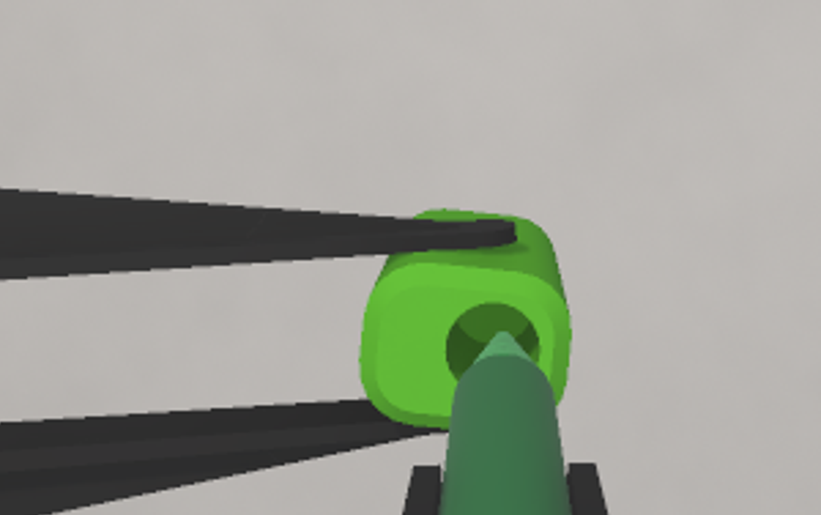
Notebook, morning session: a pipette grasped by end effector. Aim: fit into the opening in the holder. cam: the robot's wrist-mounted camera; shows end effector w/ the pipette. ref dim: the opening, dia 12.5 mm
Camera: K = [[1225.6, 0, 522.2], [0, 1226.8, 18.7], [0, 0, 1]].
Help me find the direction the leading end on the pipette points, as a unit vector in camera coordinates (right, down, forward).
[-0.02, 0.00, 1.00]
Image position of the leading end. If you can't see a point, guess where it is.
(503, 339)
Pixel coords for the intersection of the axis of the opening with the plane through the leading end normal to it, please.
(492, 354)
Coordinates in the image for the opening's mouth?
(492, 349)
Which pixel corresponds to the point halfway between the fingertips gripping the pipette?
(504, 504)
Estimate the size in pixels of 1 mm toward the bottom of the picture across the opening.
7.6
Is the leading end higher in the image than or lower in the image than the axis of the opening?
Higher
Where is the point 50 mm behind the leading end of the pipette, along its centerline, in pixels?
(504, 487)
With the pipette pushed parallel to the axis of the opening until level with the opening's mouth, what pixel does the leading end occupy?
(503, 334)
